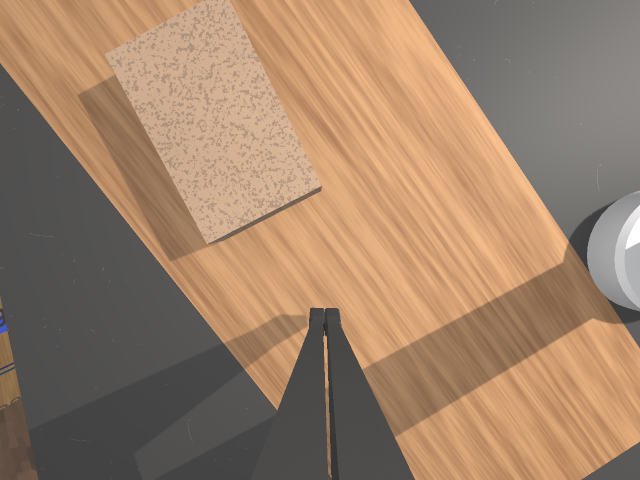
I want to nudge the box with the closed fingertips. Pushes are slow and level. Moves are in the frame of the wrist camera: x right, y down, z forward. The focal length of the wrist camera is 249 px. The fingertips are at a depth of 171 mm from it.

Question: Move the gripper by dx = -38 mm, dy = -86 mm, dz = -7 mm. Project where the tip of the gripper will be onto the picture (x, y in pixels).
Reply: (267, 187)

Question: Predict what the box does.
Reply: It slides along with almost no turn.
